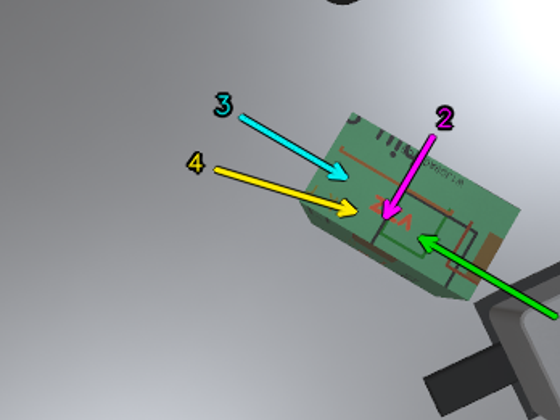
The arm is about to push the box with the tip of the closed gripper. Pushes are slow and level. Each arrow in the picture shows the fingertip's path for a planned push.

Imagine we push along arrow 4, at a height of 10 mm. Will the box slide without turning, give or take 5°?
Yes.
